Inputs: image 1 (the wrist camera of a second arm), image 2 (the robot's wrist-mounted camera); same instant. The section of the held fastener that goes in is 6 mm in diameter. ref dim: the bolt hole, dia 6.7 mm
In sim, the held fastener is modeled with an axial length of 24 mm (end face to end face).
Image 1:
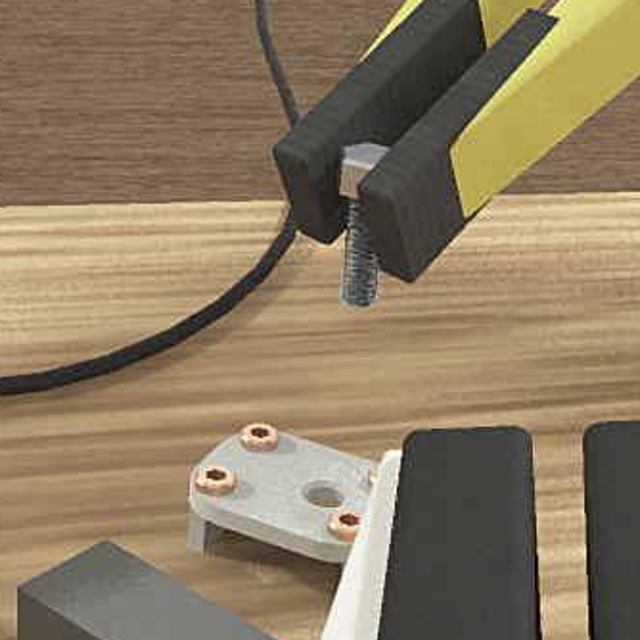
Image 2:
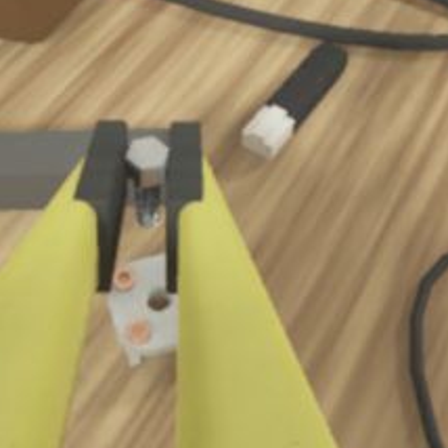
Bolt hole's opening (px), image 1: (325, 493)
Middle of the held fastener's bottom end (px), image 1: (358, 301)
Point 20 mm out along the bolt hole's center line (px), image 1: (337, 390)
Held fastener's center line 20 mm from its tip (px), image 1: (369, 179)
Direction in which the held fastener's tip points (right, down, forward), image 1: [-0.10, 0.85, 0.52]
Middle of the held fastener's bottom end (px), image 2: (147, 219)
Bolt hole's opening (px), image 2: (158, 298)
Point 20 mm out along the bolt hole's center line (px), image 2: (157, 258)
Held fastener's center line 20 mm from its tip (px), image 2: (147, 164)
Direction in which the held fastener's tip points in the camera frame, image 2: [-0.05, 0.67, 0.74]
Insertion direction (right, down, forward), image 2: [-0.02, 0.67, 0.75]
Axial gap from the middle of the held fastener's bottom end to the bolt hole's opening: 36.9 mm
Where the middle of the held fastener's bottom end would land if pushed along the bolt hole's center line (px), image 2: (151, 298)
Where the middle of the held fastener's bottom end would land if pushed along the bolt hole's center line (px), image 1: (334, 498)
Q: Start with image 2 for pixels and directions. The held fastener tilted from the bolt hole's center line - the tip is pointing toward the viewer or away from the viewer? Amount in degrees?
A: 0°
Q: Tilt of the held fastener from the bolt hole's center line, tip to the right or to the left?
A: Left
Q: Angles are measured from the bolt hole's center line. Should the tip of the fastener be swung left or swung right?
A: It should be swung right.
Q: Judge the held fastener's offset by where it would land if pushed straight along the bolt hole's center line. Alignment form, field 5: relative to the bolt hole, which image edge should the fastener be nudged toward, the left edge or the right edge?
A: Right edge
